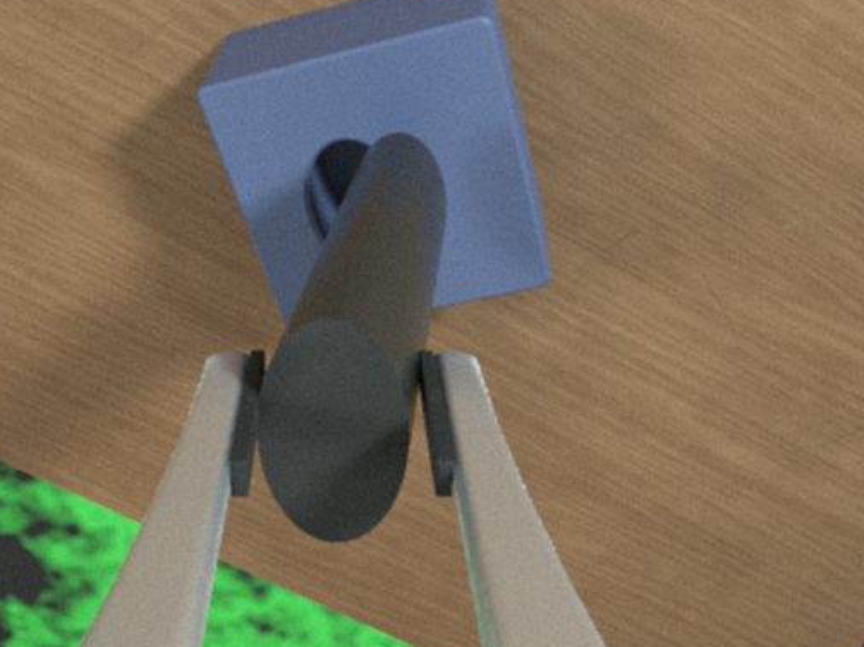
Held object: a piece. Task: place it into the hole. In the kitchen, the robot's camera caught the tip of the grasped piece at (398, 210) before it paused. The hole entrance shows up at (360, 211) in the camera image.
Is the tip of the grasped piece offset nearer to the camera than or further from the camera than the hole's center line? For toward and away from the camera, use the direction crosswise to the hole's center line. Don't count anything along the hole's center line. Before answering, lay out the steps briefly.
Leading end at (398, 210), hole at (360, 211)
Gap along the axis ≈ 20.6 mm
Pushed straight in, it lands at (402, 165)
Its miss has a component of 51.4 px nearer to the camera
Scale that way ≈ 4.02 px/mm
Offset = 51.4 / 4.02 = 12.8 mm
=> nearer
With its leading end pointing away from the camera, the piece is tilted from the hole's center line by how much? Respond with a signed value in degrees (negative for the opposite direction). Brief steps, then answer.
Leading end at (398, 210)
50 mm back along its center line: (370, 304)
If it were straight, that would be at (383, 355)
The difference has a component of 45.6 px nearer to the camera
At about 4.97 px/mm, that's 45.6 / 4.97 = 9.2 mm
Its back end leans asin(9.2 / 50) = 11° that way, so its leading end points further from the camera
=> +11
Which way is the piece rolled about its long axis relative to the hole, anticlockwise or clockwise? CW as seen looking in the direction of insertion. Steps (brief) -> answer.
Across its leading end, its midline runs from (350, 209) to (446, 212)
Matched to the hole, that would run from (352, 221) to (444, 200)
So it's rolled about 15° clockwise
=> clockwise
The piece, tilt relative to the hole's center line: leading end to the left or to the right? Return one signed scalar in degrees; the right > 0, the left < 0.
+4
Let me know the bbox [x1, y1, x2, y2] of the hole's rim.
[308, 142, 411, 276]
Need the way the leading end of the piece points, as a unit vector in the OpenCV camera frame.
[0.14, -0.40, 0.91]
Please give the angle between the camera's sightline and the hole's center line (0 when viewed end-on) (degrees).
29°
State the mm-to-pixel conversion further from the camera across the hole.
3.9
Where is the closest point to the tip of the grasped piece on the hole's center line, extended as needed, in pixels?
(352, 259)
